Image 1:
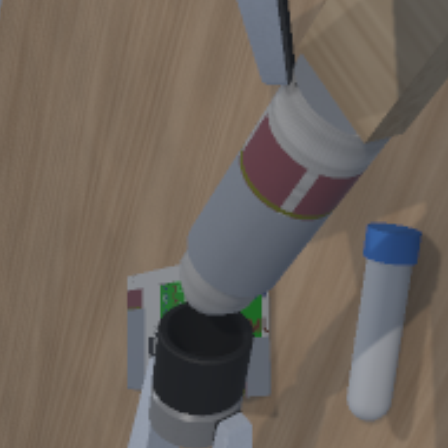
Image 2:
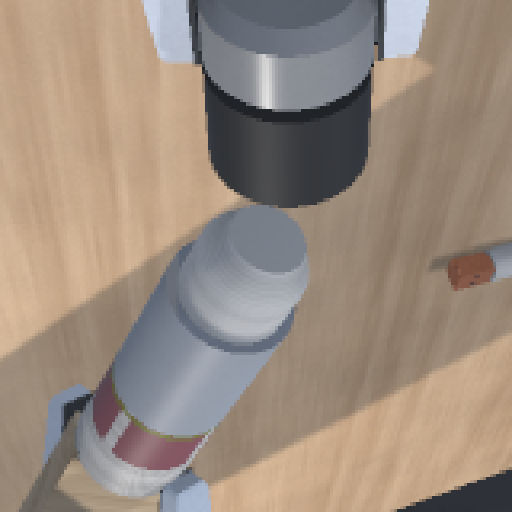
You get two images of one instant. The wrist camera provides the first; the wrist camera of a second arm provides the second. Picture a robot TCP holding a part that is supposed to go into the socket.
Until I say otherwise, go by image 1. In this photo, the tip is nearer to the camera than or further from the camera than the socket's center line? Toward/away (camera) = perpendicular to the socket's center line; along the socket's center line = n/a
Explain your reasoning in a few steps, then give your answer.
Image 1: tip at (208, 291), socket at (206, 329)
Image 2: tip at (268, 238), socket at (288, 148)
Let g be the gap along the axis, d the offset away from image 1's camera, and s the offset to the right in image 1
s ≈ -0.6 mm
In image 1 it looks 6.6 mm out along the axis: 0.75 g + 0.66 d = 6.6
In image 2 it looks 10.3 mm out along the axis: 0.67 g - 0.5 d - 0.55 s = 10.3
Solving: g = 12.1 mm, d = -3.7 mm
=> nearer

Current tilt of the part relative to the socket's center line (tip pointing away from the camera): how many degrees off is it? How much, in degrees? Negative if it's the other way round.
16

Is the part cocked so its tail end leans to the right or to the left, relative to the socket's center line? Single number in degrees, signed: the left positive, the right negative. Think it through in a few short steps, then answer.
Tip at (208, 291)
50 mm back along its center line: (337, 109)
If it were straight, that would be at (246, 28)
The difference has a component of 98.6 px to the right
At about 7.05 px/mm, that's 98.6 / 7.05 = 14.0 mm
Its tail end leans asin(14.0 / 50) = 16° that way, so its tip points to the left
=> -16
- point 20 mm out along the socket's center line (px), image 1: (219, 242)
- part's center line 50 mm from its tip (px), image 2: (140, 431)
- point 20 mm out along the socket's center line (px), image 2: (289, 259)
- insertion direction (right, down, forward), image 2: [0.03, -0.61, -0.79]
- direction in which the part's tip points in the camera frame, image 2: [0.41, -0.54, -0.73]
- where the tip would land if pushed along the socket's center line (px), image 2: (266, 169)
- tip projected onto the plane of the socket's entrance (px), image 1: (201, 343)

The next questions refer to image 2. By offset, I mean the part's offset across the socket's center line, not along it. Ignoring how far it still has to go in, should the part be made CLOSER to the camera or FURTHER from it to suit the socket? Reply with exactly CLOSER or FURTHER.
FURTHER

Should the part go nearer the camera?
No

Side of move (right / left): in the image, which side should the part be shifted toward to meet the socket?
Right

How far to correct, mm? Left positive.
-2.4 mm

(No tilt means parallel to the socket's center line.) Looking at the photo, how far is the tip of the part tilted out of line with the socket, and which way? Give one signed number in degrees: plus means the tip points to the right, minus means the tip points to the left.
22°

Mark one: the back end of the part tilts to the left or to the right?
left
